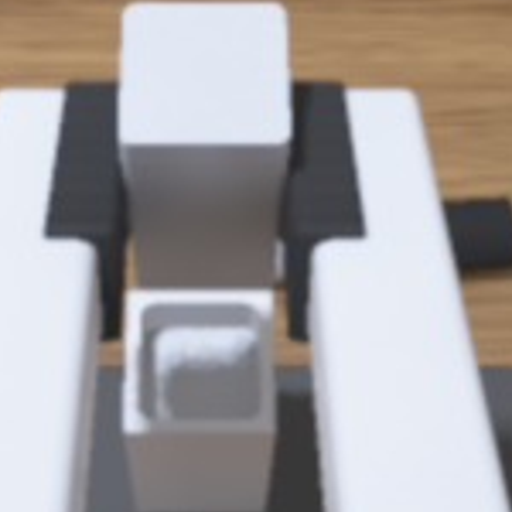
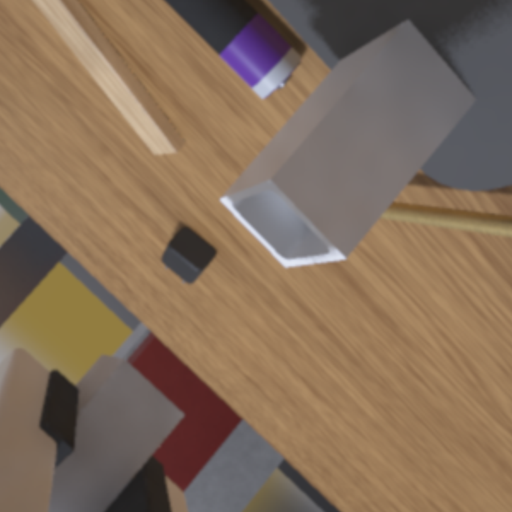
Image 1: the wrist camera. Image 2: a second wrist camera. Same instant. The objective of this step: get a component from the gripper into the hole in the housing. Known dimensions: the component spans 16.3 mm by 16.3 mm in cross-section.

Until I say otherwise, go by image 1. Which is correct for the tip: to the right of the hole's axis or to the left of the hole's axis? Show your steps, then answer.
Tip at [205, 228], hole at [199, 359]
Gap along the axis ≈ 43.2 mm
Pushed straight in, it lands at [205, 359]
Its miss has a component of 5.4 px to the right
Scale that way ≈ 6.79 px/mm
Offset = 5.4 / 6.79 = 0.8 mm
Answer: right

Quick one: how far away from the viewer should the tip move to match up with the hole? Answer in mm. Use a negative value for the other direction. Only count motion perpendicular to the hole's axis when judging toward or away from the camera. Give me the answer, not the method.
0.0
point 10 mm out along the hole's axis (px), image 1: [199, 333]
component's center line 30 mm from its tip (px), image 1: [204, 95]
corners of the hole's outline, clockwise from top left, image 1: [140, 302], [259, 302], [262, 419], [136, 419]
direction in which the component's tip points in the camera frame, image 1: [0.00, 0.55, 0.84]
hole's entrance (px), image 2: [278, 227]
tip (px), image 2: [141, 383]
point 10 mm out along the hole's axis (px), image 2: [248, 262]
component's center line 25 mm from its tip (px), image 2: [58, 482]
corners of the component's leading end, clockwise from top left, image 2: [100, 353], [124, 358], [186, 416], [156, 404]
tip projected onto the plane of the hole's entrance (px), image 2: [276, 224]
